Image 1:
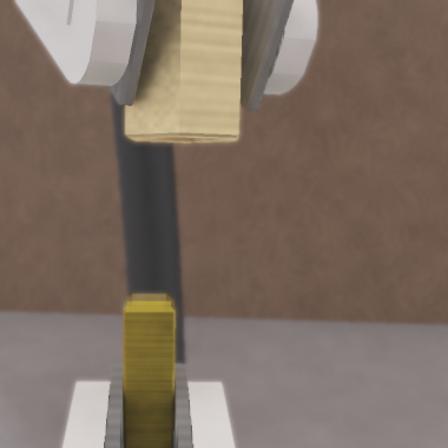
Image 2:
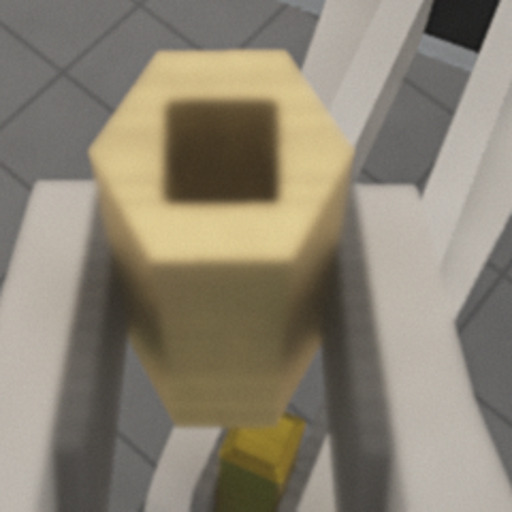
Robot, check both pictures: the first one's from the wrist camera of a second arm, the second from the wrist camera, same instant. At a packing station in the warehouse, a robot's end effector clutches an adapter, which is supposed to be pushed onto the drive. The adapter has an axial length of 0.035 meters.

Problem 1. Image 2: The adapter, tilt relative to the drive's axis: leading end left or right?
right

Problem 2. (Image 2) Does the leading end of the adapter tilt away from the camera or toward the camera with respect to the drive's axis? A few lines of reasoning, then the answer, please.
Leading end at (225, 344)
30 mm back along its center line: (222, 185)
If it were straight, that would be at (239, 158)
The difference has a component of 28.6 px toward the camera
At about 14.61 px/mm, that's 28.6 / 14.61 = 2.0 mm
Its rear end leans asin(2.0 / 30) = 4° that way, so its leading end points away from the camera
Final answer: away

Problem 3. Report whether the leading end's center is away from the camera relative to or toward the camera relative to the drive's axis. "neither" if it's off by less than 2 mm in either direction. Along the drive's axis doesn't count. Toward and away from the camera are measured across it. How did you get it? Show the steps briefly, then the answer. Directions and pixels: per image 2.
Image 2: leading end at (225, 344), drive at (263, 434)
Image 1: leading end at (183, 139), drive at (149, 297)
Let g be the gap along the axis, d the offset away from image 2's camera, and s the offset to the right in image 2
s ≈ -4.1 mm
In image 2 it looks 6.2 mm out along the axis: 0.31 g + 0.95 d + 0.05 s = 6.2
In image 1 it looks 18.9 mm out along the axis: 0.97 g - 0.22 d - 0.06 s = 18.9
Solving: g = 19.3 mm, d = 0.4 mm
Final answer: neither

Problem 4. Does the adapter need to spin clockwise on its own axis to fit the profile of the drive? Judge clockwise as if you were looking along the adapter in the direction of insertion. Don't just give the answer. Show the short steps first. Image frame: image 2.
Across its leading end, its midline runs from (136, 345) to (314, 344)
Matched to the drive, that would run from (145, 310) to (308, 380)
So it's rolled about 24° counterclockwise
Final answer: yes

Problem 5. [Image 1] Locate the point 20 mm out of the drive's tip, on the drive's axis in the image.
(149, 132)

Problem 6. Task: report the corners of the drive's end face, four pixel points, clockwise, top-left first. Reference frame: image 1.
(128, 292), (169, 292), (170, 302), (127, 302)

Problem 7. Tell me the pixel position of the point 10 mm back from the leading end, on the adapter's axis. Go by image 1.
(184, 53)

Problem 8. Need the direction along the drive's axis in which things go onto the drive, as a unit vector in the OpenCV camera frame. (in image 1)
[0.00, 0.98, 0.21]

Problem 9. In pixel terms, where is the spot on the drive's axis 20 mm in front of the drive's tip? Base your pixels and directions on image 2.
(276, 352)

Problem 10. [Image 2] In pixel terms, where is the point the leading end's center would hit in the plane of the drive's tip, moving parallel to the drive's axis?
(220, 423)

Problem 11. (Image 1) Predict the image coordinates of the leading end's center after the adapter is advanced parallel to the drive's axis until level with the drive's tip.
(181, 296)

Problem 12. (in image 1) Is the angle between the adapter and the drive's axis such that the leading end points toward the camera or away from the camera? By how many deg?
4° toward

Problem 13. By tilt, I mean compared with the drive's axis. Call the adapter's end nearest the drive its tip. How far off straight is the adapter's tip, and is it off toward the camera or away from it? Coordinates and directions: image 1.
4°, toward the camera
